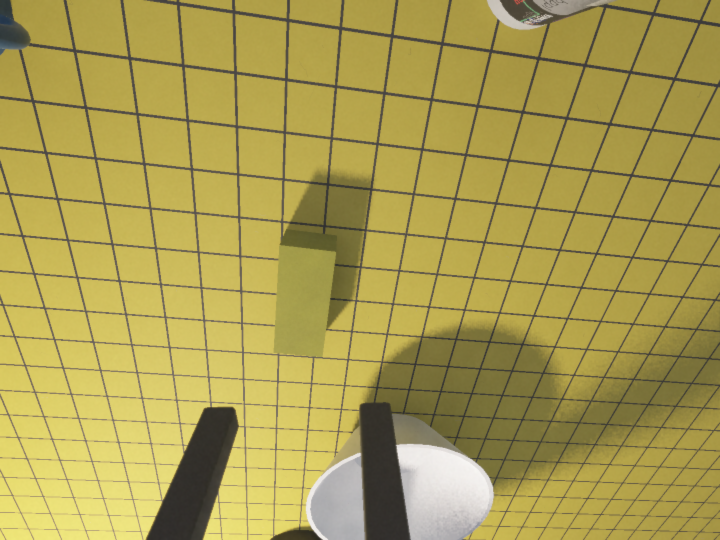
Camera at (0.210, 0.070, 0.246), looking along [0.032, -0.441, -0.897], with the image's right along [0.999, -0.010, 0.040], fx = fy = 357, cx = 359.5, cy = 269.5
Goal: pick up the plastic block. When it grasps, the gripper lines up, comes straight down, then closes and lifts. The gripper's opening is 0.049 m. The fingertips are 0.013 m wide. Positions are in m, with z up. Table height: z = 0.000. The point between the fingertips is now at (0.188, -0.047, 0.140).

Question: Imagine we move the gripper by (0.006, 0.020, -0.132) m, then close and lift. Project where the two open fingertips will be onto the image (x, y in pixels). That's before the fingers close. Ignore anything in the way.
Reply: (292, 245) and (360, 245)

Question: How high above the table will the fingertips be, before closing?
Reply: 0.008 m

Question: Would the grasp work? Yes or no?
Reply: No

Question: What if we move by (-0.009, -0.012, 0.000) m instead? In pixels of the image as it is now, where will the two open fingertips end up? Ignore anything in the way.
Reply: (220, 436) and (337, 432)

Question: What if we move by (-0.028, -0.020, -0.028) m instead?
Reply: (202, 402) and (301, 399)

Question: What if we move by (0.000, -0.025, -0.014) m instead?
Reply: (254, 427) and (358, 424)

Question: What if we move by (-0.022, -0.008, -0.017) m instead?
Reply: (202, 399) and (310, 396)
